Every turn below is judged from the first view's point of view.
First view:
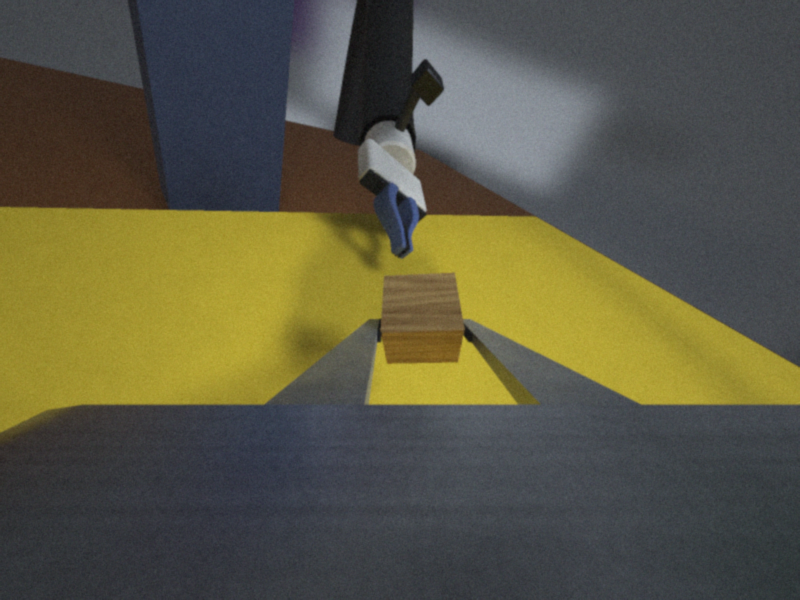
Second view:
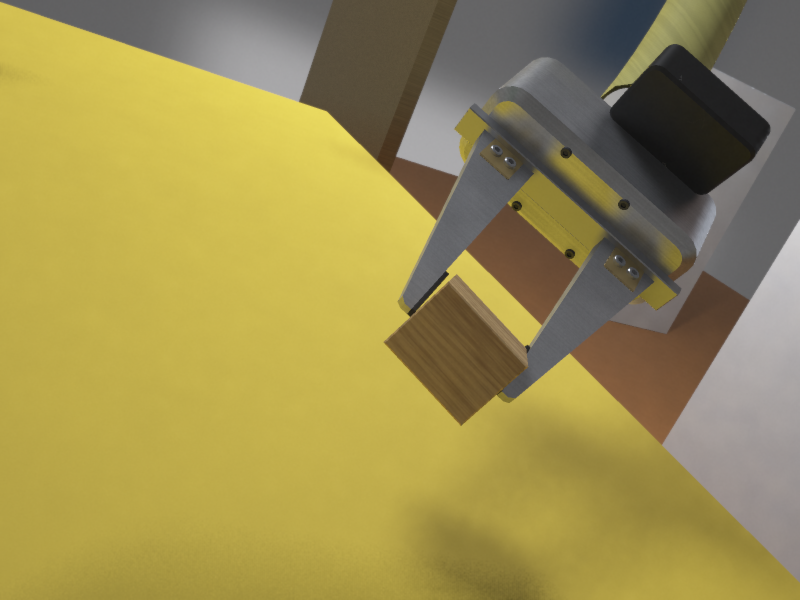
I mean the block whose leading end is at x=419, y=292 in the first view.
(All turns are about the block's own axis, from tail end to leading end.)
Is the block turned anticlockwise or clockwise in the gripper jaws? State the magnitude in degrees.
4.7° anticlockwise
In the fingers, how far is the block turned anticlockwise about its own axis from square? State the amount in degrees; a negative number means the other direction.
+4.7
